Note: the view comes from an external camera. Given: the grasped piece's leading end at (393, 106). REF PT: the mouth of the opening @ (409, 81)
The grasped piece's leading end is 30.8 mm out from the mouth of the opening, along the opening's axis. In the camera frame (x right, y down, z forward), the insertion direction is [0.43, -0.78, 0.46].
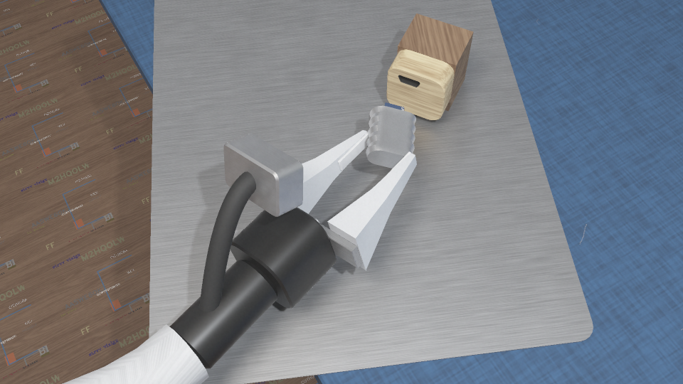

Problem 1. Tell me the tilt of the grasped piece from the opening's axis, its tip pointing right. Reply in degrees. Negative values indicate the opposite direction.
-19

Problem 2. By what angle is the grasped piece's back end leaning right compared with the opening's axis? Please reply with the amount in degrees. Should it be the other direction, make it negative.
+19

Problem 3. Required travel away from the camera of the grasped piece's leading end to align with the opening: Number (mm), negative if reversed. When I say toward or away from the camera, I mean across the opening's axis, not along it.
+1.3

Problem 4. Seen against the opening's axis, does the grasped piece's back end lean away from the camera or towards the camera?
Towards

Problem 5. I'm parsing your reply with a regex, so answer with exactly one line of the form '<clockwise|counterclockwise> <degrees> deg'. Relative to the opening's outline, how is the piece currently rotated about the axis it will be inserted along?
clockwise 17 deg

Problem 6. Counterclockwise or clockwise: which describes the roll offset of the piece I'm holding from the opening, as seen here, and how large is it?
Clockwise, 17°.

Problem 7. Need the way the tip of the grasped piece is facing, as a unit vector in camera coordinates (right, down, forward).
[0.10, -0.85, 0.51]

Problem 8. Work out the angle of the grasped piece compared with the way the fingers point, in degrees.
35

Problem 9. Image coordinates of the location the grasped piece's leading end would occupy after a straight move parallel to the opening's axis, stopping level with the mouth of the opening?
(408, 80)
